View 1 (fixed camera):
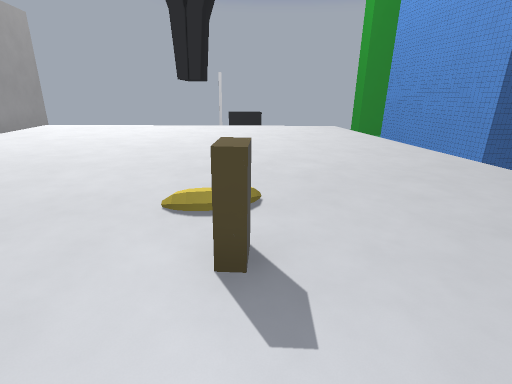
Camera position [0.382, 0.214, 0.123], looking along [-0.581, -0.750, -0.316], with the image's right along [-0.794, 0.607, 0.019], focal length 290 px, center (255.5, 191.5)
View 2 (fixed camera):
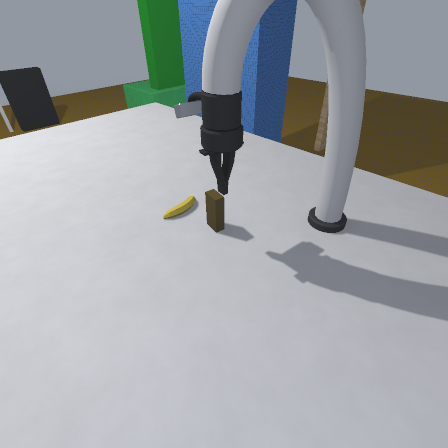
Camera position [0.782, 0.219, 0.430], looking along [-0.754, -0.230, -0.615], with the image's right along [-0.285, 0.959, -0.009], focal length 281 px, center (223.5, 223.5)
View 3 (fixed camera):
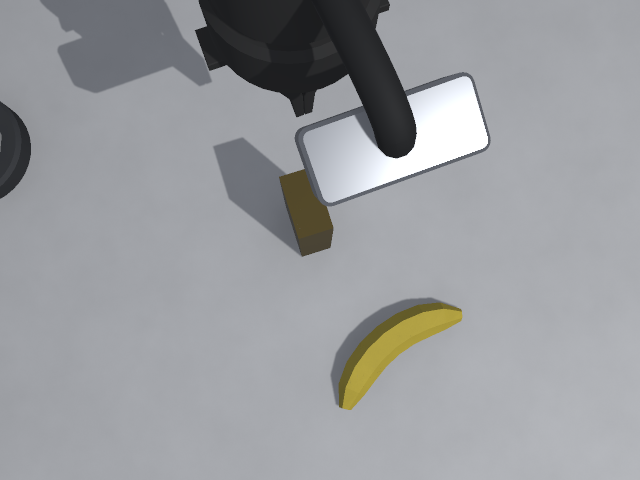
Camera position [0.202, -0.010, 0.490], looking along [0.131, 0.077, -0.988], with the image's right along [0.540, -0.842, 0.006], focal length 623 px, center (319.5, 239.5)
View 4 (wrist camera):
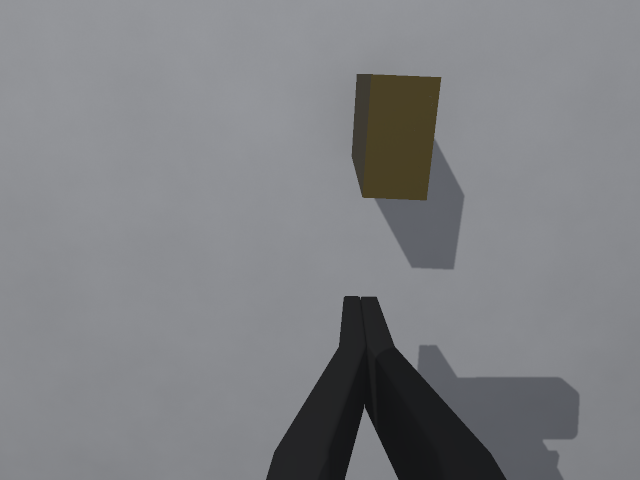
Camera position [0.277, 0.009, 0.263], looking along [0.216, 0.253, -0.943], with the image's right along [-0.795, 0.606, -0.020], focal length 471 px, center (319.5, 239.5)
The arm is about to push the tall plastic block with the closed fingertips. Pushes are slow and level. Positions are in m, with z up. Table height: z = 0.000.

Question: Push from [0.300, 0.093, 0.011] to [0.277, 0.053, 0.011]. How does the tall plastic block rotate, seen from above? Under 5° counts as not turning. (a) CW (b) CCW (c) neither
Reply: c

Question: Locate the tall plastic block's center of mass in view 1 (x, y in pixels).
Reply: [233, 202]
